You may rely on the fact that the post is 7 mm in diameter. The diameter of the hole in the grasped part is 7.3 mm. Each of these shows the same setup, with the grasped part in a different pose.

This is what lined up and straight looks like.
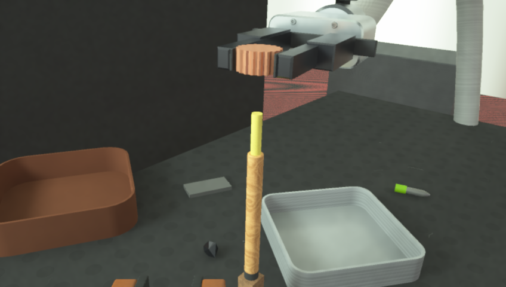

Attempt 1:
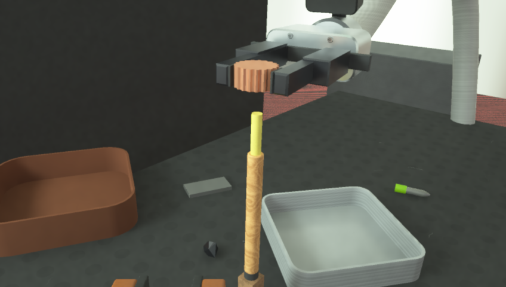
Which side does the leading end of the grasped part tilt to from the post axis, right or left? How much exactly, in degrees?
0 degrees
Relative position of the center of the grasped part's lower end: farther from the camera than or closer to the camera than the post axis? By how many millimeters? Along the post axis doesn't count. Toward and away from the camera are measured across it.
4.3 mm farther
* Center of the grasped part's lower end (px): x=255, y=86
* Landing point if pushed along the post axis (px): x=255, y=111
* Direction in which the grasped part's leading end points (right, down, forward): [-0.03, 0.91, 0.41]

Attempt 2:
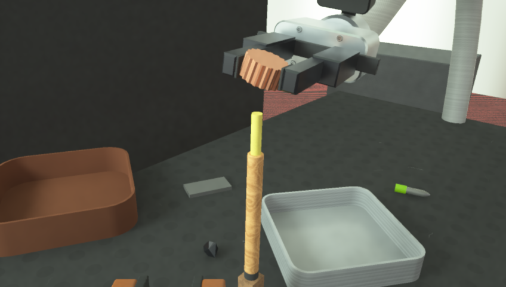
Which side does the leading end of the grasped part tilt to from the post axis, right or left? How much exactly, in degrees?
18 degrees left
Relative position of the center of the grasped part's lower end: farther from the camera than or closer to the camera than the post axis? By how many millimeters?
0.7 mm closer
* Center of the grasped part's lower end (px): x=260, y=79
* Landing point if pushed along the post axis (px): x=259, y=113
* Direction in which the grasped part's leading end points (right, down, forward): [-0.33, 0.79, 0.51]
